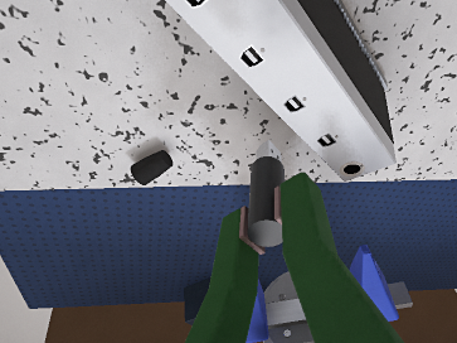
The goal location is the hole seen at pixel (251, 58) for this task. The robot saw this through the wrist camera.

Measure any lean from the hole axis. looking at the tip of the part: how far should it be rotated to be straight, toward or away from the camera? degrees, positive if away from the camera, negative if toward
-16°
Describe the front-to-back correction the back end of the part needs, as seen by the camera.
Leaning away from the camera
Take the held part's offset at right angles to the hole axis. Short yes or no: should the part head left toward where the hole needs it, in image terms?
Yes
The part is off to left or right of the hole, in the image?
Right
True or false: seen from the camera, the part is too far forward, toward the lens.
False
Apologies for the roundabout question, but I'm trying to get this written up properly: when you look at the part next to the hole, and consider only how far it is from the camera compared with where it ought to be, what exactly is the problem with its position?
It's too far from the camera
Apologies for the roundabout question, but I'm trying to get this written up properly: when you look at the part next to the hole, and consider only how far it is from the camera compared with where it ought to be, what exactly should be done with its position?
Move it closer to the camera
